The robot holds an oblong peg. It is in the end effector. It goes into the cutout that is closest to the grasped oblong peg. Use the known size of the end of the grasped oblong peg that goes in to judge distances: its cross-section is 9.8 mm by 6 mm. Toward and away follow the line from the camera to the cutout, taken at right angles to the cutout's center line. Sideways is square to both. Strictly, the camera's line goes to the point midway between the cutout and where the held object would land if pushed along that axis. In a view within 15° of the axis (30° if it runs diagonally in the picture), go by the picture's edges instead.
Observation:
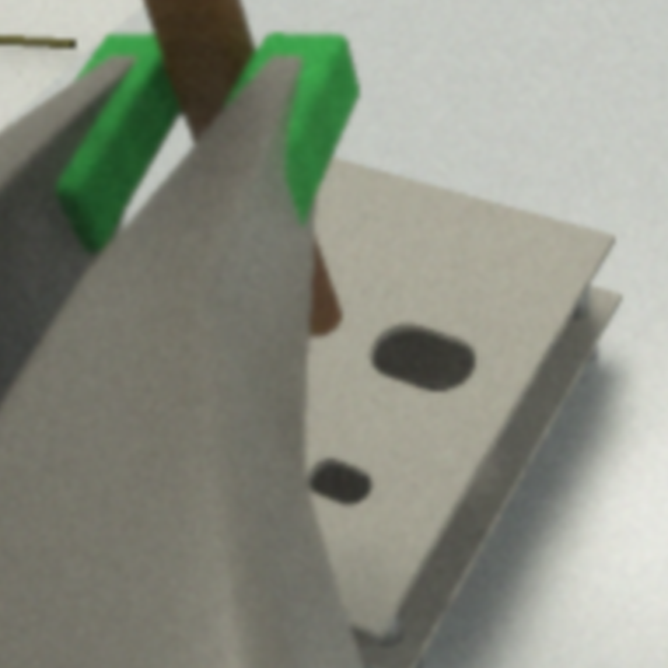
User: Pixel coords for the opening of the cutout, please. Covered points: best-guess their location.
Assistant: (339, 481)
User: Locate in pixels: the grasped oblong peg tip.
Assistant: (304, 317)
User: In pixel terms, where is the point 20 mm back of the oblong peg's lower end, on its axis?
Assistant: (258, 197)
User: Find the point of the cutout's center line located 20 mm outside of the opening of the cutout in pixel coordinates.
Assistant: (299, 394)
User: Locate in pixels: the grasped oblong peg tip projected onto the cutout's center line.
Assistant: (270, 329)
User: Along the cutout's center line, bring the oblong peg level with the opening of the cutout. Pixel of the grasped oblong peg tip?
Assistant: (367, 470)
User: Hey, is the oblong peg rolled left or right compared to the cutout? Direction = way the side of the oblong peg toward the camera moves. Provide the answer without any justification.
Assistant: Right
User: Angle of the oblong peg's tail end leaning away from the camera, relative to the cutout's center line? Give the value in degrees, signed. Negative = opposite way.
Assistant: -1.2
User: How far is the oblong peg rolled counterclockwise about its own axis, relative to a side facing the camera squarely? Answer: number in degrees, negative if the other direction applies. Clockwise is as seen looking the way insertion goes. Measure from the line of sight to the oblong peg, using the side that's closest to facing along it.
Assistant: -33.2
